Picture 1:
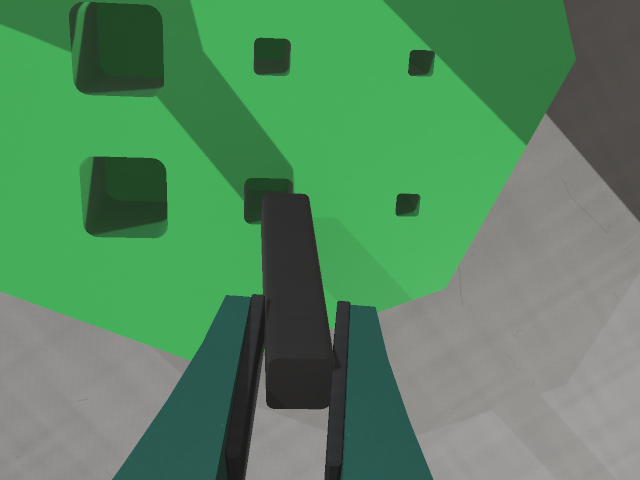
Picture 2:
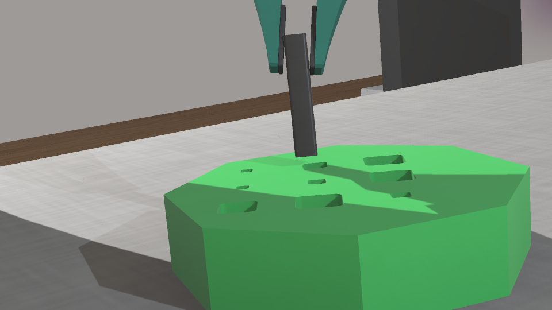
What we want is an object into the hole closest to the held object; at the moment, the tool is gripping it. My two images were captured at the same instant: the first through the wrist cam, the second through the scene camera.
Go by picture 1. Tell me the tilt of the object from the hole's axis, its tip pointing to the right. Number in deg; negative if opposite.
0
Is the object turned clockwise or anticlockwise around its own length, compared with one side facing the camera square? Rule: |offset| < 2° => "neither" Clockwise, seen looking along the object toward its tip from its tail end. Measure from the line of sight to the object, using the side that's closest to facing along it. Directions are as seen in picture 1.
Clockwise
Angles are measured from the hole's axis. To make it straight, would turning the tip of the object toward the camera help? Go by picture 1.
No
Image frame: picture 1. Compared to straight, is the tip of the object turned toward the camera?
Yes
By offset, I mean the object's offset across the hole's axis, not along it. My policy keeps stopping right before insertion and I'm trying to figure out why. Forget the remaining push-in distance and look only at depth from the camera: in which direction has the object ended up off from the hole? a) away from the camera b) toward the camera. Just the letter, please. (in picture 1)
a
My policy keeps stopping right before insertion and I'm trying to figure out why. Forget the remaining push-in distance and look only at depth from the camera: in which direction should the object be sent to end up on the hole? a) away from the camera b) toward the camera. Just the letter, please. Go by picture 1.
b
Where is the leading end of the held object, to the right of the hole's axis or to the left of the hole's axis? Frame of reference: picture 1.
Right
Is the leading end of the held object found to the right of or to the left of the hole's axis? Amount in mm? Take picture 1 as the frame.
Right, 3 mm
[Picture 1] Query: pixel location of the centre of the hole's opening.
(268, 201)
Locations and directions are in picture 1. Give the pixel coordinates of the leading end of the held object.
(285, 214)
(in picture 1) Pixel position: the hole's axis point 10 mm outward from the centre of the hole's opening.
(268, 216)
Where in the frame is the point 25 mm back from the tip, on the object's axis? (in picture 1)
(290, 278)
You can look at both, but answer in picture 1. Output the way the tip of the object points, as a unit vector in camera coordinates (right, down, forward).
[-0.08, -0.51, 0.86]
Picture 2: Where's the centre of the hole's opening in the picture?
(315, 165)
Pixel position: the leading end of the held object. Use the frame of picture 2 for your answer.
(306, 156)
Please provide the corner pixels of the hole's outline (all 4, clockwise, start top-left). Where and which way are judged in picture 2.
(303, 163), (326, 162), (327, 167), (303, 169)
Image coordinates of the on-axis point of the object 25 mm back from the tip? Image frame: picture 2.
(301, 100)
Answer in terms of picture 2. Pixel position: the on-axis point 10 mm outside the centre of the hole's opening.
(313, 143)
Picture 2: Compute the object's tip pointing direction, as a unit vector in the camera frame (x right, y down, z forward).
[0.10, 0.99, 0.04]
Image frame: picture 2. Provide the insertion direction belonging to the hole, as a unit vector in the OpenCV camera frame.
[0.08, 0.98, 0.20]
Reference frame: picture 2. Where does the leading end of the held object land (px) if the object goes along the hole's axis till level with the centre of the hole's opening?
(307, 165)
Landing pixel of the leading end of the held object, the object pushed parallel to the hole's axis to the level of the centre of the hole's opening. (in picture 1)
(284, 207)
